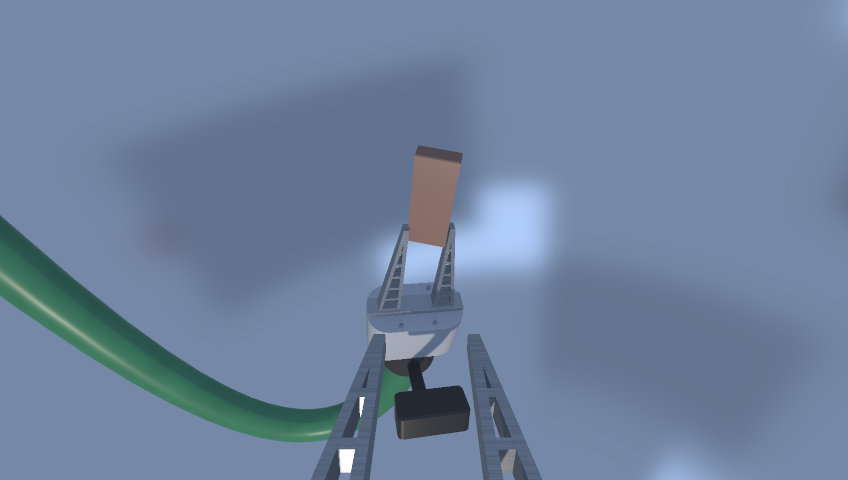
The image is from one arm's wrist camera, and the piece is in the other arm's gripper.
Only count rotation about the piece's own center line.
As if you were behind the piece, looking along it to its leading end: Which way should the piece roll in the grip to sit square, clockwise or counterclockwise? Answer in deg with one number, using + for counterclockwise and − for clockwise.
-19.1
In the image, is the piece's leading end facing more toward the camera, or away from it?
Toward
